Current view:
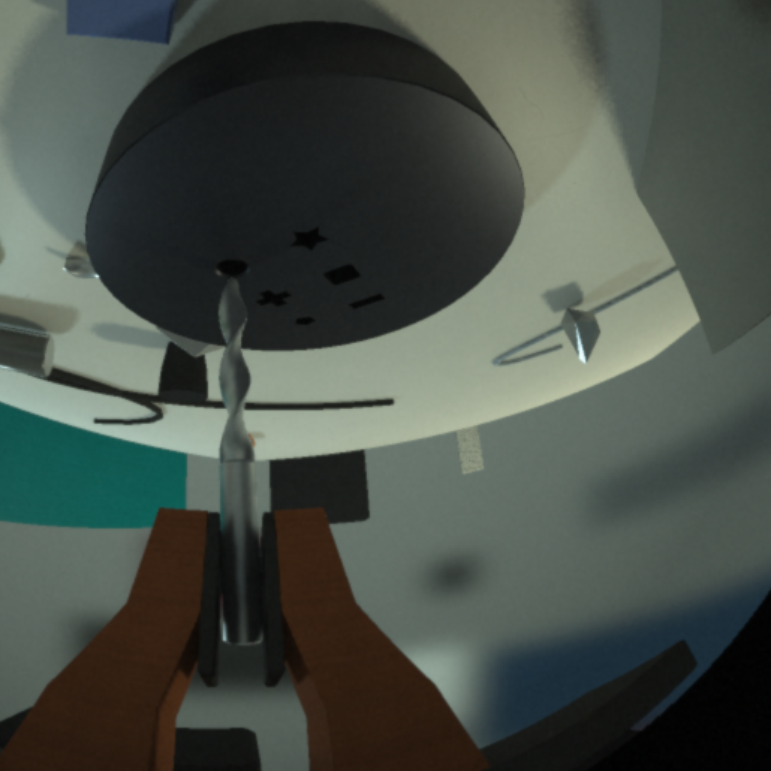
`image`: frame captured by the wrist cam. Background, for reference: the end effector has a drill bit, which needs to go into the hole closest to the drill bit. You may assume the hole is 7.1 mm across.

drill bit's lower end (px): (232, 286)
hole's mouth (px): (232, 269)
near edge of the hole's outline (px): (232, 260)
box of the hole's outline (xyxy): [216, 260, 247, 277]
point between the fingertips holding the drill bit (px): (241, 532)
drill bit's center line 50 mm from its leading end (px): (239, 520)
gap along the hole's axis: 4 mm
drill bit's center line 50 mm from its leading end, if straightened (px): (232, 521)
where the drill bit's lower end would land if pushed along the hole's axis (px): (232, 271)

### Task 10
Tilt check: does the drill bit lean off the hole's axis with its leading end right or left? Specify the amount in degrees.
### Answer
left, 1.2°

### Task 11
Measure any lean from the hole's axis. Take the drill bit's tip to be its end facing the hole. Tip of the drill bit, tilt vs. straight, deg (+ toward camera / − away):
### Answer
-9.1°

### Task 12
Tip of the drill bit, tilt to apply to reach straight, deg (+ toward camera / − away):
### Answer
9.1°

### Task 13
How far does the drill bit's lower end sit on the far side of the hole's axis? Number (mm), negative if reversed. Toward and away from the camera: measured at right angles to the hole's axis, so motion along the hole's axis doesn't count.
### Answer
1
